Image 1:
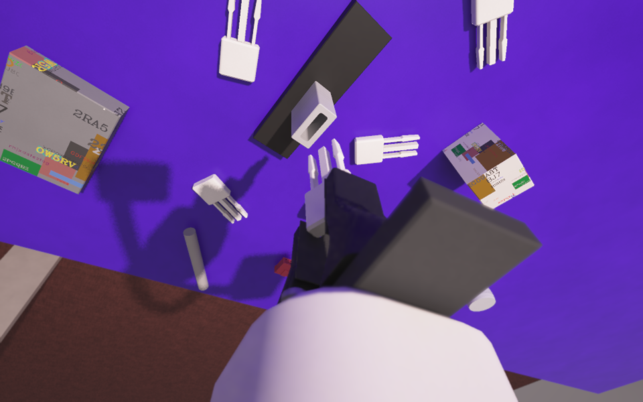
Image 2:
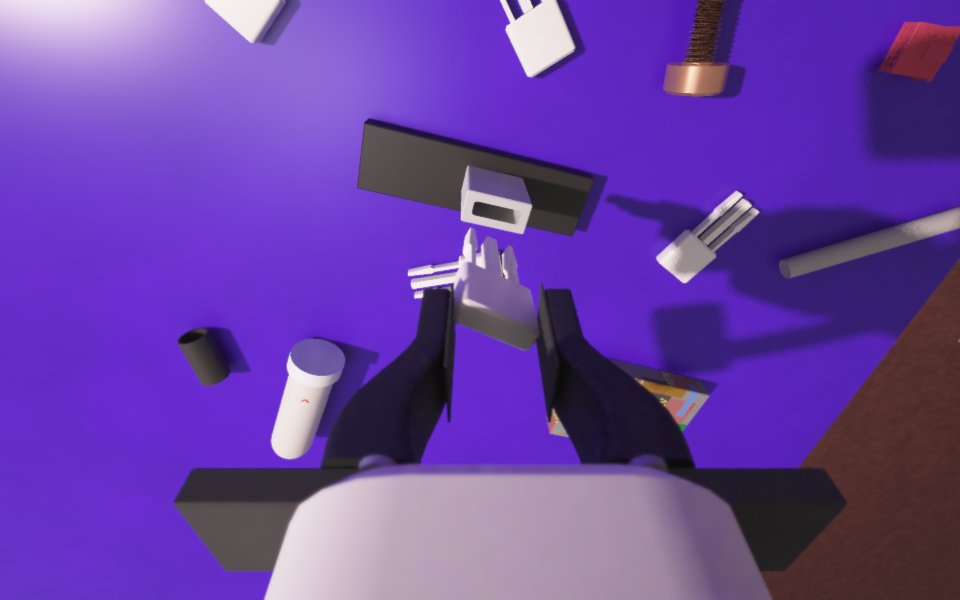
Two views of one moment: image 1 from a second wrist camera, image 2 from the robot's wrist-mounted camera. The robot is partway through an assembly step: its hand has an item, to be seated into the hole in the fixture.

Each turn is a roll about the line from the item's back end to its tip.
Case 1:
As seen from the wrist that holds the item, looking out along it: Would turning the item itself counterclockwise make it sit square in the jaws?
yes

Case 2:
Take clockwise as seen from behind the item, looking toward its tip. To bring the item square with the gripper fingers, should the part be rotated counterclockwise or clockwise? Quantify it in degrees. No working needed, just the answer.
counterclockwise, 27.8 degrees

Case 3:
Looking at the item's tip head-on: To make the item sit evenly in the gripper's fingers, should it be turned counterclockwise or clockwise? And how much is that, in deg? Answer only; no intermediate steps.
clockwise, 27.8 degrees
